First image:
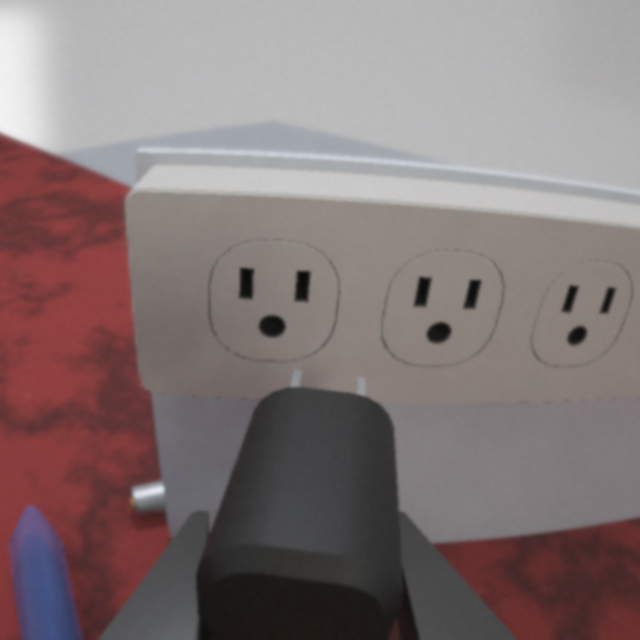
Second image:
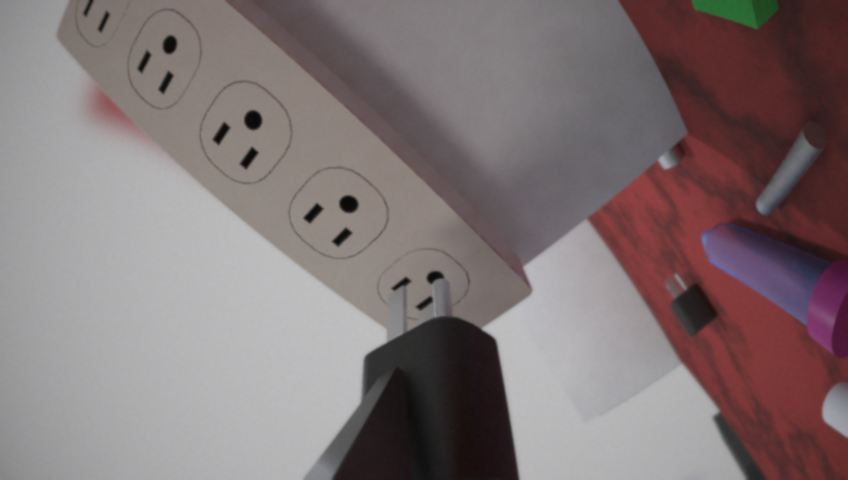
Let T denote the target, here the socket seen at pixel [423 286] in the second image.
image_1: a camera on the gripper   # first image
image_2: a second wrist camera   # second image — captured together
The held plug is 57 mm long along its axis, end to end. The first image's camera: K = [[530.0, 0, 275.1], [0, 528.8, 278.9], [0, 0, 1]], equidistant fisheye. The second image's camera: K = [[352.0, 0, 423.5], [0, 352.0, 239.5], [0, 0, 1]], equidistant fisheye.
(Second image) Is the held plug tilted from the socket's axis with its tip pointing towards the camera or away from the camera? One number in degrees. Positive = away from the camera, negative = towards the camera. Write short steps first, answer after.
If it were straight, the held plug would be seen about 40° from end-on
It's seen about 51° from end-on
Its tail end leans 51 - 40 = 11° away from the camera, so its tip points towards the camera
Answer: -11
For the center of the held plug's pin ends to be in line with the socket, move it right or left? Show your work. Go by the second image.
Tip at (425, 292), socket at (423, 286)
Gap along the axis ≈ 22.8 mm
Pushed straight in, it lands at (423, 250)
Its miss has a component of 1.7 px right
Scale that way ≈ 2.83 px/mm
Offset = 1.7 / 2.83 = 0.6 mm
Answer: Left
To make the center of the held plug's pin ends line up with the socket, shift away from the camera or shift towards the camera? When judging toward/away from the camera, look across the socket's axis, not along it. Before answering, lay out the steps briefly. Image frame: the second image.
The second image: tip at (425, 292), socket at (423, 286)
The first image: tip at (325, 407), socket at (273, 304)
Let g be the gap along the axis, d the offset away from the second image's camera, and s the offset to the right in the second image
s ≈ 0.6 mm
In the second image it looks 1.7 mm out along the axis: 0.62 g + 0.78 d = 1.7
In the first image it looks 21.0 mm out along the axis: 0.49 g - 0.59 d + 0.64 s = 21.0
Solving: g = 22.8 mm, d = -16.0 mm
Answer: Away
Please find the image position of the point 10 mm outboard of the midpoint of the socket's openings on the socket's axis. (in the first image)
(272, 327)
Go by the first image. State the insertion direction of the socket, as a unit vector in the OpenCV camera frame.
[0.01, -0.45, 0.90]
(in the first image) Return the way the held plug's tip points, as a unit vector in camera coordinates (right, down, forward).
[0.15, -0.32, 0.94]
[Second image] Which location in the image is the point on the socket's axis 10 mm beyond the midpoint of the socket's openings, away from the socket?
(424, 305)
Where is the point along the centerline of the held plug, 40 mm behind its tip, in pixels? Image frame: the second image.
(432, 428)
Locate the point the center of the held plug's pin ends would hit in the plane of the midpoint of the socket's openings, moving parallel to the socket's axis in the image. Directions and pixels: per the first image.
(319, 346)
